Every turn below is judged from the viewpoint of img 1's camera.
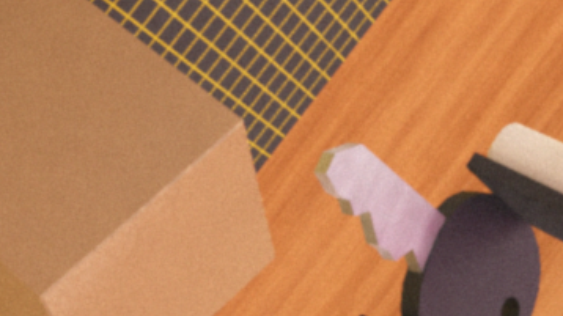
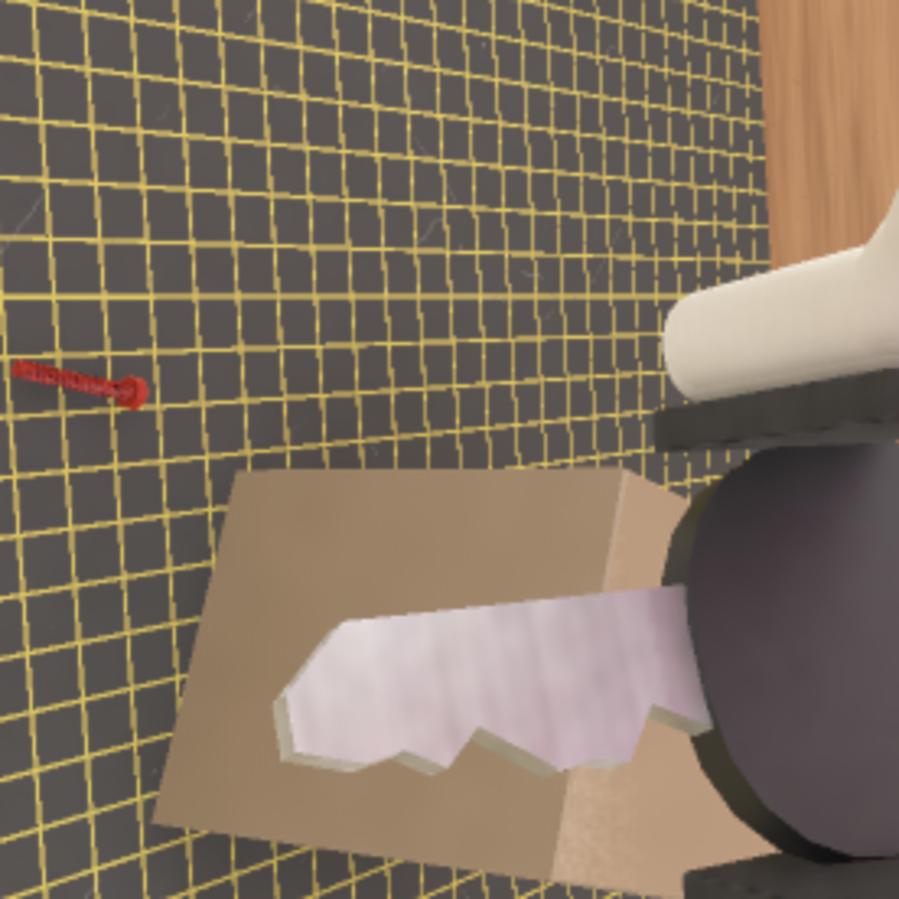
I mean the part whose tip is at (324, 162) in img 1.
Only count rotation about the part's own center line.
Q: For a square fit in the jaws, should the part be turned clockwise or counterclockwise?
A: clockwise
